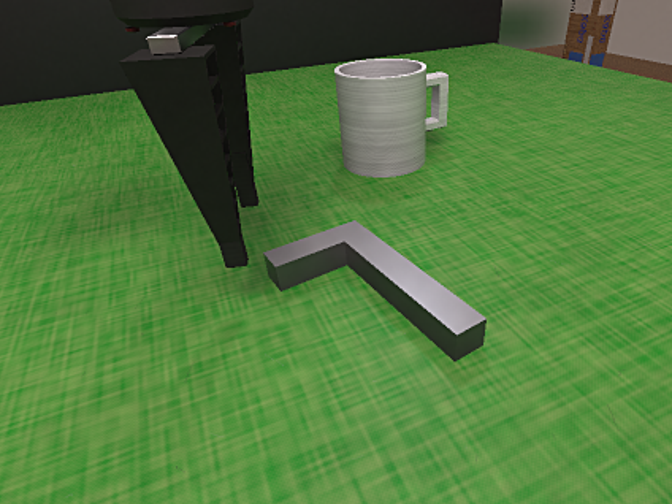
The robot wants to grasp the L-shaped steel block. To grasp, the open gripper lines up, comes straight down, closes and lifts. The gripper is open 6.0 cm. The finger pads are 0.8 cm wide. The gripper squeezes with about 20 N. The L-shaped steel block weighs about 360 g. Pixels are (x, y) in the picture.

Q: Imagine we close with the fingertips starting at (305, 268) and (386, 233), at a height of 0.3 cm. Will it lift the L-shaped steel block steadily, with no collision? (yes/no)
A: no
